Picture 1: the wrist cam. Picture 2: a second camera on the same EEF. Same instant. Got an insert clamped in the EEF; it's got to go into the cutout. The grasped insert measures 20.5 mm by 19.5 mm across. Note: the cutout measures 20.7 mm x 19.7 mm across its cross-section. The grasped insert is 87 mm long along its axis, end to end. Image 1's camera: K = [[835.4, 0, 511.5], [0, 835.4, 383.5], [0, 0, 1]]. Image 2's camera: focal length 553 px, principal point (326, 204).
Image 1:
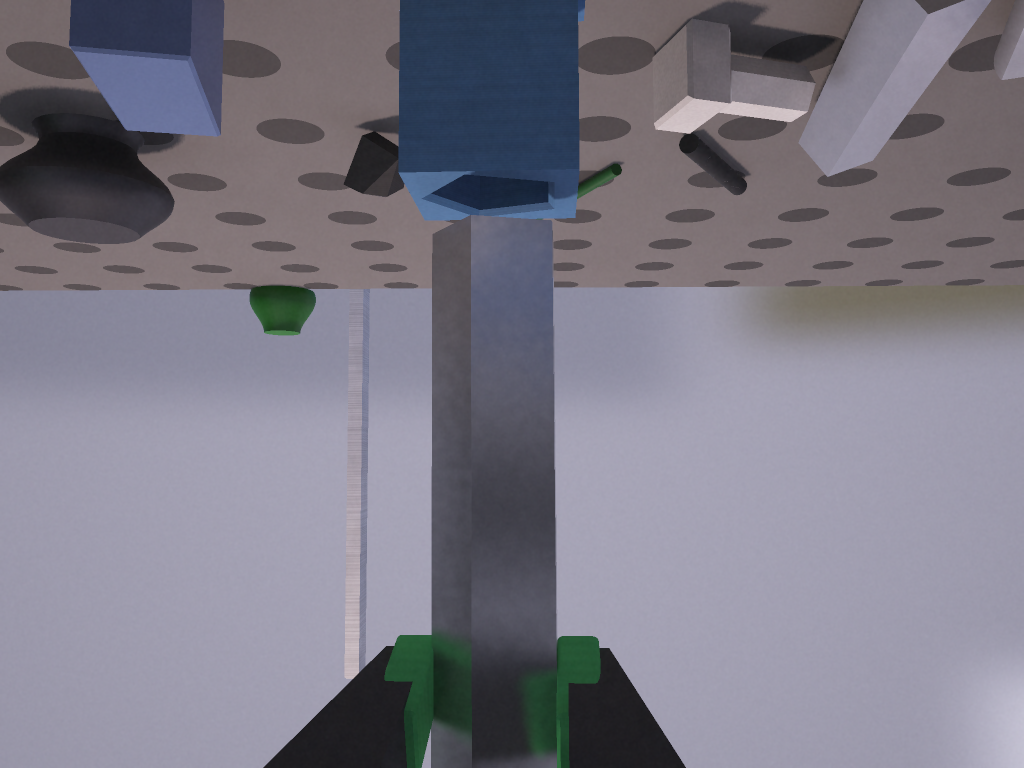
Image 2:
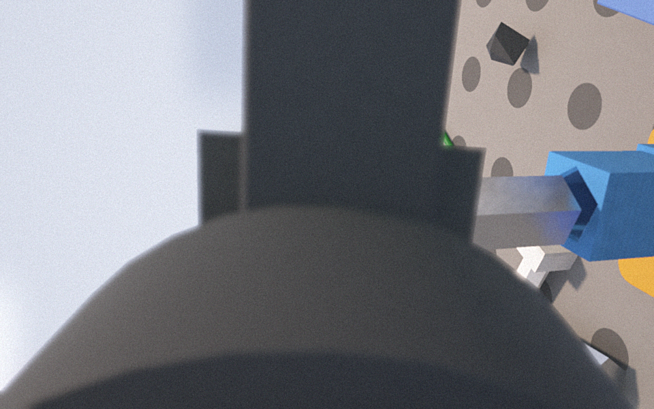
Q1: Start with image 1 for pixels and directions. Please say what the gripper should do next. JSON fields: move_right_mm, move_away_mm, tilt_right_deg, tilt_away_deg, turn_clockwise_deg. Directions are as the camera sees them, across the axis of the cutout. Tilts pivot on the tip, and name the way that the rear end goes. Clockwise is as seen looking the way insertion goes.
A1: {"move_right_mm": -0.6, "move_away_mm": 2.4, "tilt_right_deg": 0, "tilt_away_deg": 0, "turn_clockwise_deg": 1}
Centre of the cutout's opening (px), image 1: (494, 197)
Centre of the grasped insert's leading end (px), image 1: (498, 232)
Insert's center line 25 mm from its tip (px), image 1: (499, 387)
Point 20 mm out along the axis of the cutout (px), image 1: (494, 317)
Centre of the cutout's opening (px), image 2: (568, 204)
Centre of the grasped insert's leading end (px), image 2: (555, 209)
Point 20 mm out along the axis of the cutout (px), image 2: (512, 206)
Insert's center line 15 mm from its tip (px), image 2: (512, 211)
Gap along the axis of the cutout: 7 mm
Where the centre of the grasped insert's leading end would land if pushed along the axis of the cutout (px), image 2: (572, 209)
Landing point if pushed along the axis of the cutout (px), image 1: (498, 192)
